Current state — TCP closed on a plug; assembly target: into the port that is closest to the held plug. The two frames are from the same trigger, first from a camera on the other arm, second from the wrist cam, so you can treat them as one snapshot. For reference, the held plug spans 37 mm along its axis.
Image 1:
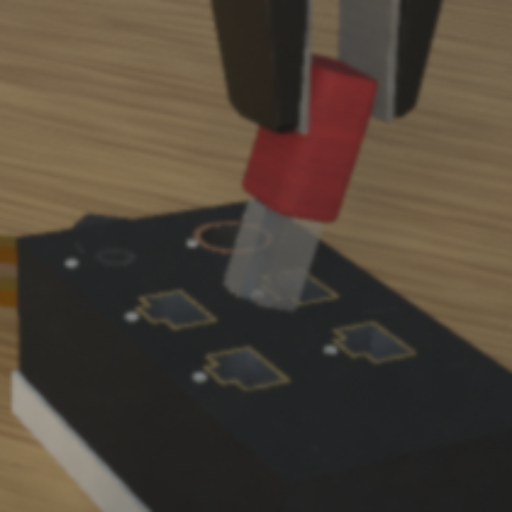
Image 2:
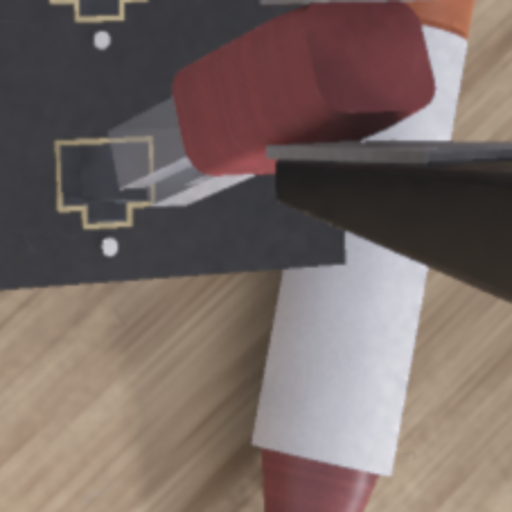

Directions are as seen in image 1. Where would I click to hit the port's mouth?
(247, 368)
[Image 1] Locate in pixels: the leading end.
(259, 295)
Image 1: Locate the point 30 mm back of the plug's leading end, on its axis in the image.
(317, 112)
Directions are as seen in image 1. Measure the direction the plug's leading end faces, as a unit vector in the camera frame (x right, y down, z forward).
[-0.29, 0.89, 0.36]
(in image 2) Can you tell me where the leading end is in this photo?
(157, 158)
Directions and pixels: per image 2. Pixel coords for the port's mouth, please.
(105, 173)
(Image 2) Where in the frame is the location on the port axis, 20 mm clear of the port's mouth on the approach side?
(207, 178)
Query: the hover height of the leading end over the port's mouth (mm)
12.0 mm
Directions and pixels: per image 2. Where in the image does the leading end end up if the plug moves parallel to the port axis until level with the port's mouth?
(98, 156)
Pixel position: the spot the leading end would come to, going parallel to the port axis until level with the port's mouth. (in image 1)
(255, 363)
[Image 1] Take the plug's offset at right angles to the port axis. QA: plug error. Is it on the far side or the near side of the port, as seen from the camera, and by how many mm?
Far side, 1.8 mm
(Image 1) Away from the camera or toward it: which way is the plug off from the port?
away
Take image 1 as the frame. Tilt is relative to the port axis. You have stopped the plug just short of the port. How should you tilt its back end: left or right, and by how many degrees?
Left, 14°
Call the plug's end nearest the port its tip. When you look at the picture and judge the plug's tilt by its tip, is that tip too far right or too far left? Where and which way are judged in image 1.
The tip is too far left.
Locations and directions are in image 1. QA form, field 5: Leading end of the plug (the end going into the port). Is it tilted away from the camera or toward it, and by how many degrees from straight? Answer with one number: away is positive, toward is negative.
-9°
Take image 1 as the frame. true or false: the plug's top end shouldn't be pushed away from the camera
true
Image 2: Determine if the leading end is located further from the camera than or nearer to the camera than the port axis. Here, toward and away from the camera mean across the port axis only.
Nearer
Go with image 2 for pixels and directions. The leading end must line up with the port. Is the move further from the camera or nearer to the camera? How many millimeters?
Further, 1.1 mm
